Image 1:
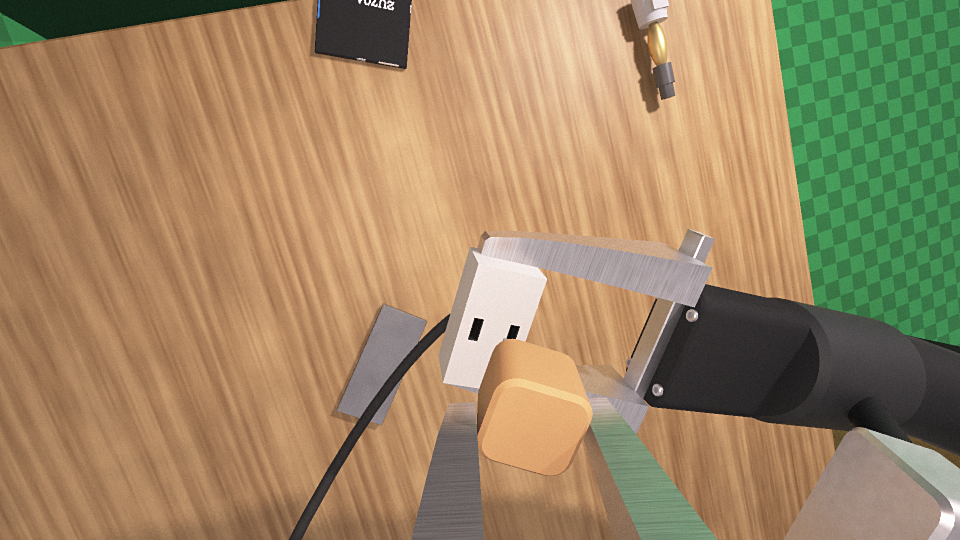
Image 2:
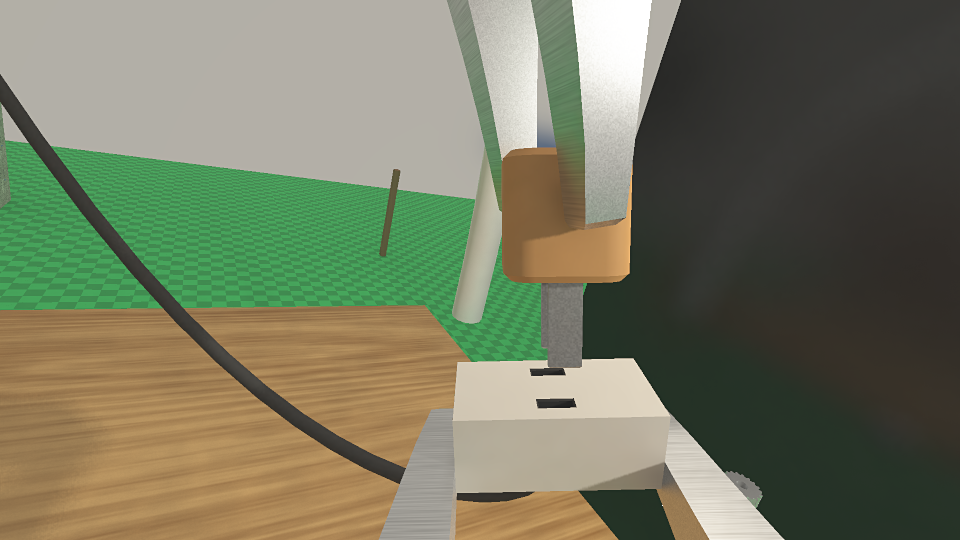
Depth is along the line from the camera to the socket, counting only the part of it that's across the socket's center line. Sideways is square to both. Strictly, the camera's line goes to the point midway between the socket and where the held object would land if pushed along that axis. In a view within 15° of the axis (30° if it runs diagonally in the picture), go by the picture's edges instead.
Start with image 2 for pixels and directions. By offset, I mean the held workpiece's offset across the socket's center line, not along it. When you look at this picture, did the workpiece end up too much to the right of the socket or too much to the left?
right
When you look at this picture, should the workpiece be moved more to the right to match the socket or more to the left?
left
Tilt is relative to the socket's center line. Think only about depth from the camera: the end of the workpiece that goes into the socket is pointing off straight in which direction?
Toward the camera
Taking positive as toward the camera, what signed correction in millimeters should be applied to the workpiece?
-6.7 mm
